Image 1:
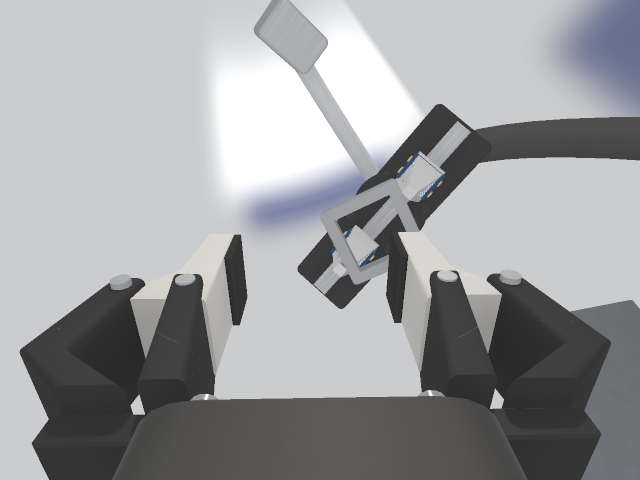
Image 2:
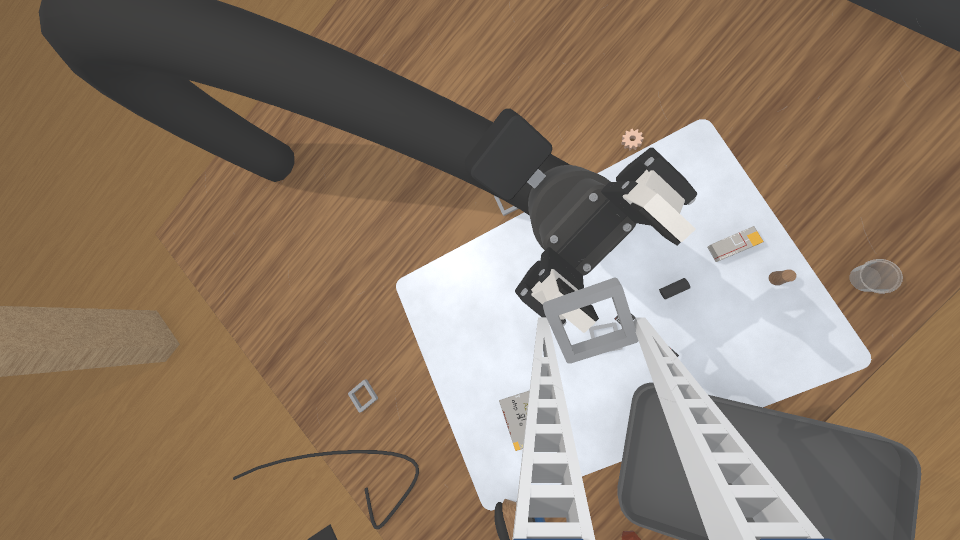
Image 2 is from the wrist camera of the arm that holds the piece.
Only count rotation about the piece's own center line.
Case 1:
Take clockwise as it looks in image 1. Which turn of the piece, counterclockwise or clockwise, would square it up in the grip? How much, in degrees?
counterclockwise, 24°
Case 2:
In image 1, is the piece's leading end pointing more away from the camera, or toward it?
toward
